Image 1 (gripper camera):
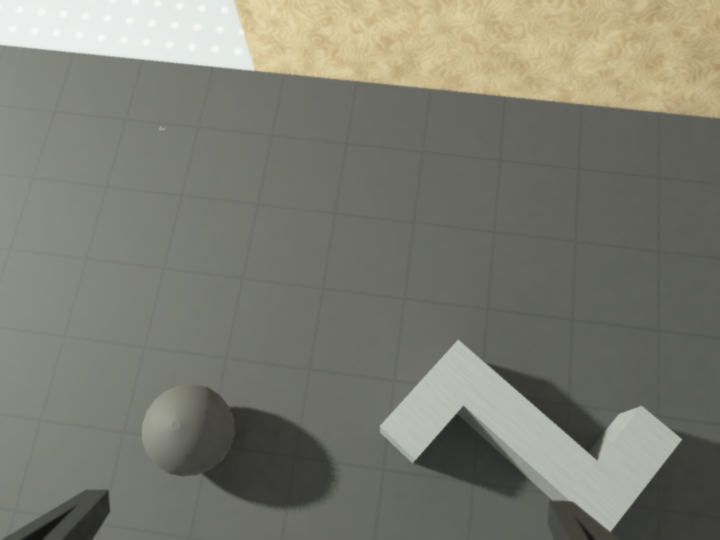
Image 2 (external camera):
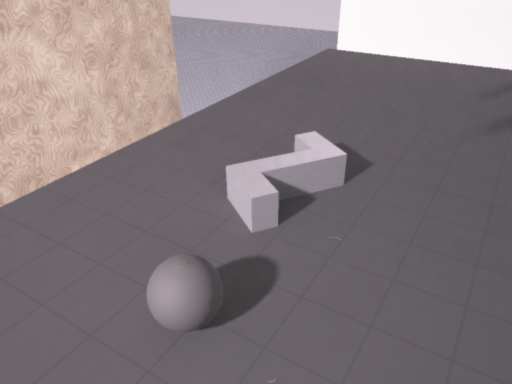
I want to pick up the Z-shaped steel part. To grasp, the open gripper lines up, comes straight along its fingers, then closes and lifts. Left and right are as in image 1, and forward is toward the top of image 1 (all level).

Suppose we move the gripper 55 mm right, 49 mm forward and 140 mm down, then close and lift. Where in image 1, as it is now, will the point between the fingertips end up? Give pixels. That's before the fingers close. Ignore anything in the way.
(493, 370)

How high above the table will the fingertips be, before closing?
14 mm

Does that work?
No.

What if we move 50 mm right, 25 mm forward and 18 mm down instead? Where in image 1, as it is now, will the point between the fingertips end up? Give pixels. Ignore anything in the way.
(567, 380)

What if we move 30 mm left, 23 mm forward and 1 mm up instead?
(172, 376)

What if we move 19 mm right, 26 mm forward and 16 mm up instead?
(432, 344)
